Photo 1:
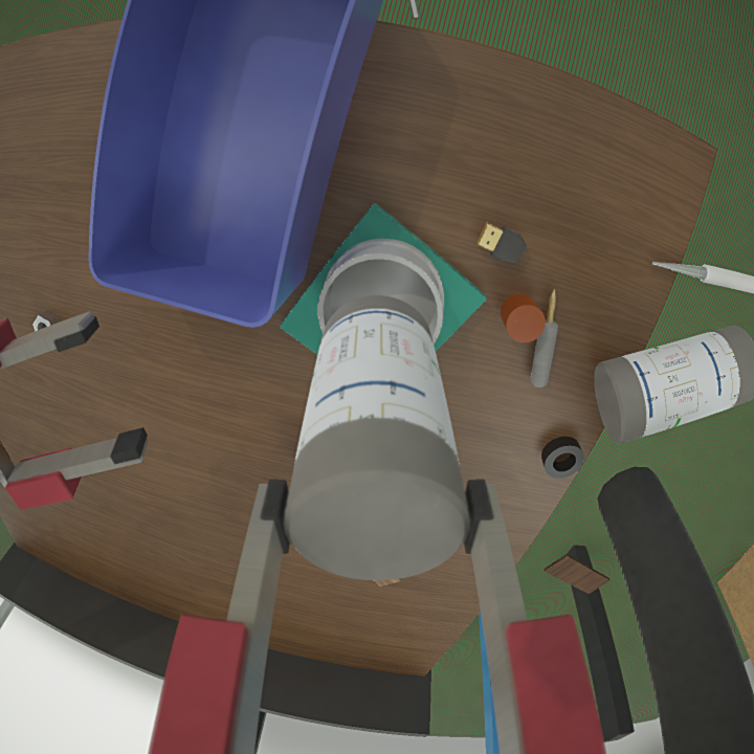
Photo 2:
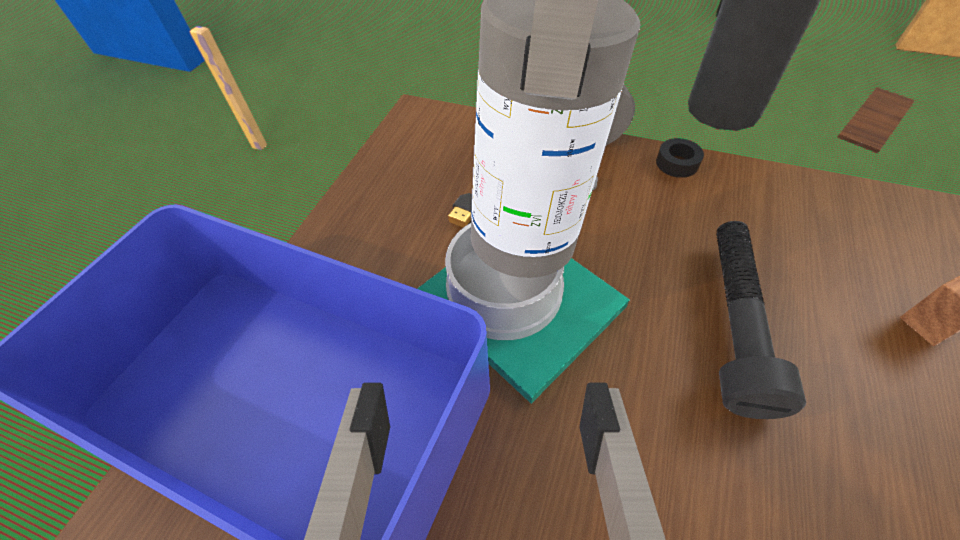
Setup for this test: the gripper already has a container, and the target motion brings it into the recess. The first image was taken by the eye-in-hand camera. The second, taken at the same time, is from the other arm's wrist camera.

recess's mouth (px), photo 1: (379, 315)
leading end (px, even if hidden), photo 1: (377, 344)
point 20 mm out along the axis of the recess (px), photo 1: (376, 329)
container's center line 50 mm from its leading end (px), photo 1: (377, 401)
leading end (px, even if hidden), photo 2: (522, 240)
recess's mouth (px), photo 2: (504, 257)
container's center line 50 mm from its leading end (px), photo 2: (534, 167)
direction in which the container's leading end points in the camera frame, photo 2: [-0.06, 0.66, 0.75]
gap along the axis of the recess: 1.74 cm
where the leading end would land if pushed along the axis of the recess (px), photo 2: (521, 259)
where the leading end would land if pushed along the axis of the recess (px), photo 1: (379, 331)
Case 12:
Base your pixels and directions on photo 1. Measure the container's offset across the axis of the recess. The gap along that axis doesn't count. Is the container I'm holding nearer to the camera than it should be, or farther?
It's farther than it should be.
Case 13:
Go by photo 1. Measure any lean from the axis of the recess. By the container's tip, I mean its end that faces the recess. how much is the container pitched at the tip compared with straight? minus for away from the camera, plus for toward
+4°
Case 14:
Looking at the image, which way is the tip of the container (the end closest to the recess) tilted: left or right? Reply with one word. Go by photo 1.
left
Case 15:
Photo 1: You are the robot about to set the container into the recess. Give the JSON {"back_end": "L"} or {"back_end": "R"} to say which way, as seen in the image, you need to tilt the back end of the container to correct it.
{"back_end": "L"}
